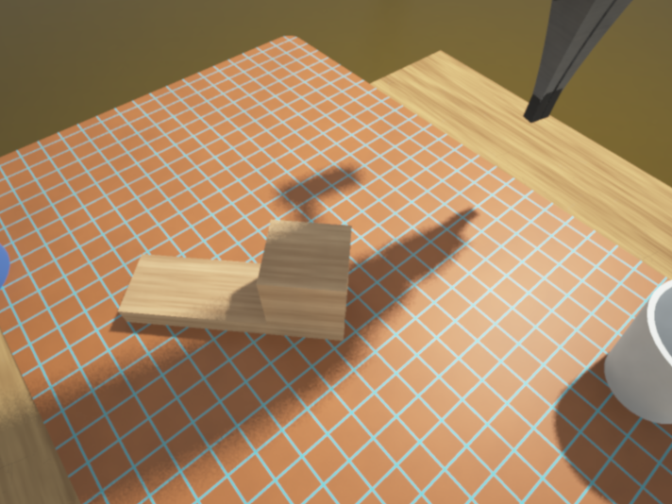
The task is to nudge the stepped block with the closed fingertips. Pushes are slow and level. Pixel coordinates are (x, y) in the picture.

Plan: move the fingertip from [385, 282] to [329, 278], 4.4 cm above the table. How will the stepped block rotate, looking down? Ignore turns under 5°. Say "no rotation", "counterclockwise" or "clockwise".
no rotation
